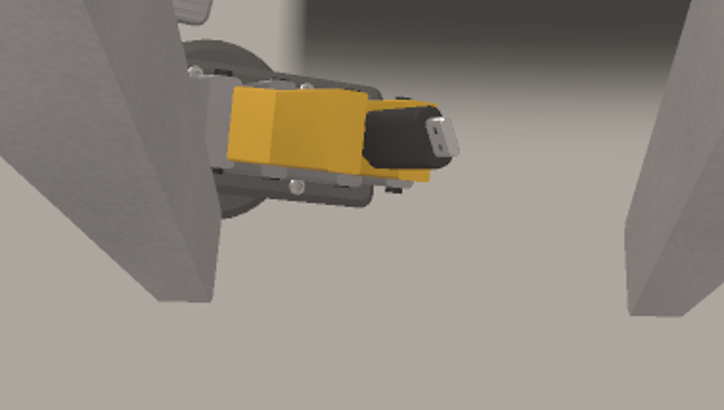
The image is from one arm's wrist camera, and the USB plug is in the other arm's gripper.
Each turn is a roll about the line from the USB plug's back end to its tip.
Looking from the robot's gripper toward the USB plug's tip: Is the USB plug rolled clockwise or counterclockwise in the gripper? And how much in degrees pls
26 degrees clockwise
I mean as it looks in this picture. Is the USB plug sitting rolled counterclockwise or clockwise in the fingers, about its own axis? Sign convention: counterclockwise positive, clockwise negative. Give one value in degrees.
+26
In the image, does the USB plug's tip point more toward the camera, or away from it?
Toward
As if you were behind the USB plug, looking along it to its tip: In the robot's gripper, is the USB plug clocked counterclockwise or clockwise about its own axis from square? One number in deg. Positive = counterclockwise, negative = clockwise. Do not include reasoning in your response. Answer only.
-26
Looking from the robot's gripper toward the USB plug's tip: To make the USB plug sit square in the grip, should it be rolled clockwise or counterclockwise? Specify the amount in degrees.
26 degrees counterclockwise
